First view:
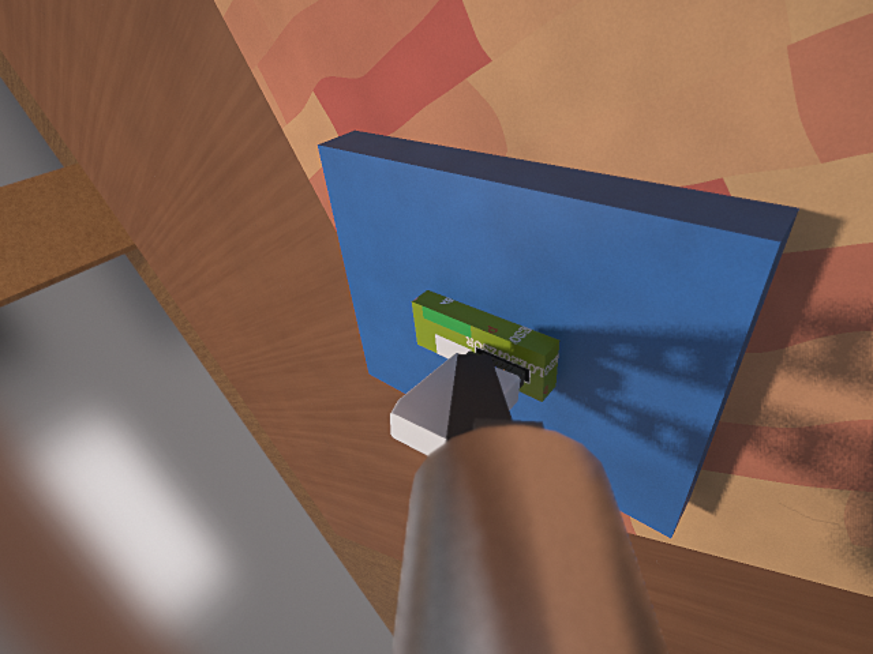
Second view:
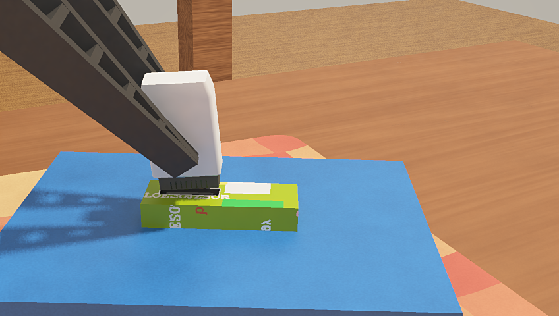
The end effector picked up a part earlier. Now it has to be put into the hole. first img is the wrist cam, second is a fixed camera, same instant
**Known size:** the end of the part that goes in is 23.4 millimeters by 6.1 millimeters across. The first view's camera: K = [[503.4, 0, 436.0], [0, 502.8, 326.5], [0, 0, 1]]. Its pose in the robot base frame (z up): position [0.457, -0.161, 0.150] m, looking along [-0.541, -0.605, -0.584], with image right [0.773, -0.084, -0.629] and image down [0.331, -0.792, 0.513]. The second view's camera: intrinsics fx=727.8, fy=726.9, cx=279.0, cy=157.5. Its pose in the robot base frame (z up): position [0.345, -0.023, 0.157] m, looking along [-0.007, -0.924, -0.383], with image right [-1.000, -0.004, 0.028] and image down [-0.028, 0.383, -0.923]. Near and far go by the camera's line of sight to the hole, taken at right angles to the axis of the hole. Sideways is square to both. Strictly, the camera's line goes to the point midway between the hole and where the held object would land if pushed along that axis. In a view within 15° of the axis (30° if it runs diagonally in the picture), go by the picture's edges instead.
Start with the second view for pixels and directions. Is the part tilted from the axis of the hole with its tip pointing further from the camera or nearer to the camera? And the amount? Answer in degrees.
8° further
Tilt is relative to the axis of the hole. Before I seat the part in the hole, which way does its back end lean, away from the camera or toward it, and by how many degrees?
Toward the camera, by 8 degrees.
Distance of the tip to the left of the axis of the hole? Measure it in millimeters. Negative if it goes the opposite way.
0
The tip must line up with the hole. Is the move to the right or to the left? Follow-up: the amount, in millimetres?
0 mm
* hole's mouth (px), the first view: x=501, y=364
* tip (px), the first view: x=496, y=366
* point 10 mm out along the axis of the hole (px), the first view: x=486, y=379
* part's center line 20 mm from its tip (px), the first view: x=467, y=394
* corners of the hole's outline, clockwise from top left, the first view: x=475, y=346, x=529, y=370, x=529, y=382, x=476, y=359
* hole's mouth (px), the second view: x=189, y=191
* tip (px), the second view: x=190, y=185
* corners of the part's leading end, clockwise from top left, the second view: x=162, y=182, x=220, y=179, x=218, y=188, x=160, y=190
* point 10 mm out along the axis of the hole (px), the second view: x=189, y=168
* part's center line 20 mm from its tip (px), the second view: x=184, y=141
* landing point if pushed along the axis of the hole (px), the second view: x=190, y=192
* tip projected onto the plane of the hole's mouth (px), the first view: x=500, y=362
